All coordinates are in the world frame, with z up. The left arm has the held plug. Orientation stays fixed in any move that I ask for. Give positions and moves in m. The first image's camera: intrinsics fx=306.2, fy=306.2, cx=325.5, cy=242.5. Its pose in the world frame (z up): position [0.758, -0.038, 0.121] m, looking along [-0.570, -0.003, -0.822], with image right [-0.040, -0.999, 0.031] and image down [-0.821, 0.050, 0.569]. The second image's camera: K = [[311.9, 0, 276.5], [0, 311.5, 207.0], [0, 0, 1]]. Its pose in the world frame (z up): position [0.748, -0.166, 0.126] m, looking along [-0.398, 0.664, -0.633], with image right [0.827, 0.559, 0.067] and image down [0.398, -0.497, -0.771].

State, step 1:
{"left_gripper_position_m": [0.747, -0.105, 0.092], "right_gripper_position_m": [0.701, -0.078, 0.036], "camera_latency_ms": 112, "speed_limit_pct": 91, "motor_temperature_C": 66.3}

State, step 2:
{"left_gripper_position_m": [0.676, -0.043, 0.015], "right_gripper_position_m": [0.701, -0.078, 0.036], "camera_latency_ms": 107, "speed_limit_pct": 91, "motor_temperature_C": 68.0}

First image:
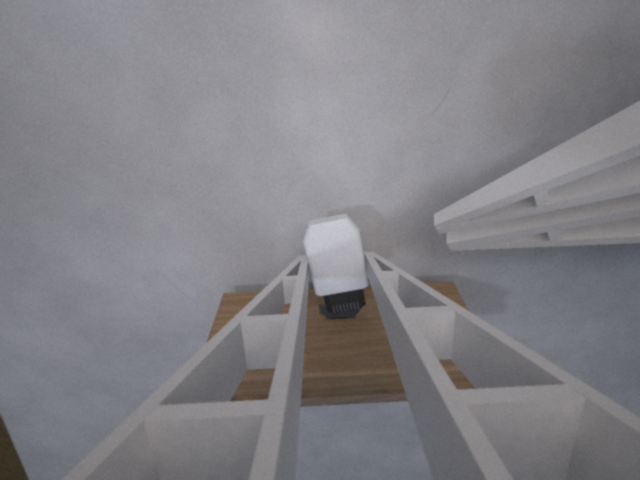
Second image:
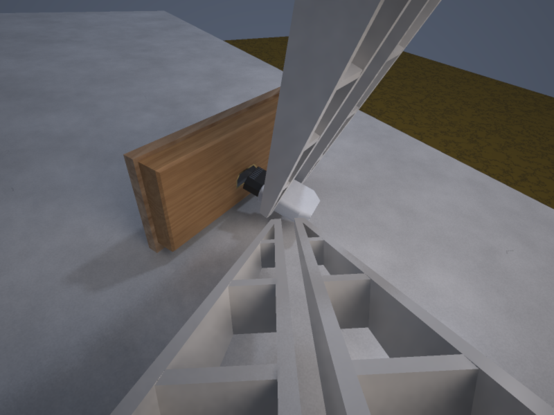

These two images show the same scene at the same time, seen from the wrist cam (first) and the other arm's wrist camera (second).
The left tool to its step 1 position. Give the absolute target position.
[0.747, -0.105, 0.092]

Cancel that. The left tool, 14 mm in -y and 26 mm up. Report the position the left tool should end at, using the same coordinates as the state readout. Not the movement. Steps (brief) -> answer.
Now at [0.676, -0.043, 0.015]
Move by [0.000, -0.014, 0.026]
x: 0.676 + 0.000 = 0.676
y: -0.043 - 0.014 = -0.057
z: 0.015 + 0.026 = 0.041
Answer: [0.676, -0.057, 0.041]

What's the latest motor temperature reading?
68.0 C

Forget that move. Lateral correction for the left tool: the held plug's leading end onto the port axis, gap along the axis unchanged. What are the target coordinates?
[0.676, -0.041, 0.012]
